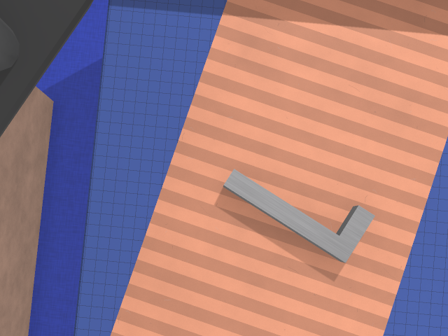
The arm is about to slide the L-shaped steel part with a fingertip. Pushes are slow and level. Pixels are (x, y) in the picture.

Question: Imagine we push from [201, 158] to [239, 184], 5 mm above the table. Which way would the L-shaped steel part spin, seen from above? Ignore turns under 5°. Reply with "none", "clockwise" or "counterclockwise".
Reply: none
